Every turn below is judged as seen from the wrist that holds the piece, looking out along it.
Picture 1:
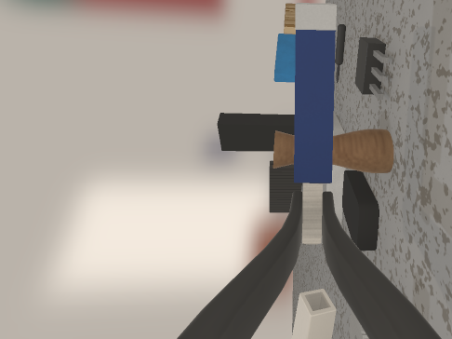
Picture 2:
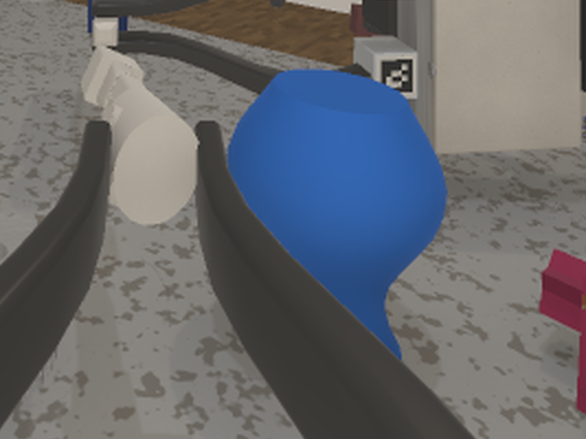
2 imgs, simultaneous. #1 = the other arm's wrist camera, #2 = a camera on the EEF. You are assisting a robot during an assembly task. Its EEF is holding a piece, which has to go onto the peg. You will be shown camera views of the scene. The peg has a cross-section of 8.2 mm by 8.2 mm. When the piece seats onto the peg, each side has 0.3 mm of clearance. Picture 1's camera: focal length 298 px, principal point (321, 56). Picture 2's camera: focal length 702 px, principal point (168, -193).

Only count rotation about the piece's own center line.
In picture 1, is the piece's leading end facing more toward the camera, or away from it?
toward
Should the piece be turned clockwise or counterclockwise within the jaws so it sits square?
counterclockwise
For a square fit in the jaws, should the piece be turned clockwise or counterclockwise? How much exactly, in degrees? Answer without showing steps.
counterclockwise, 24 deg
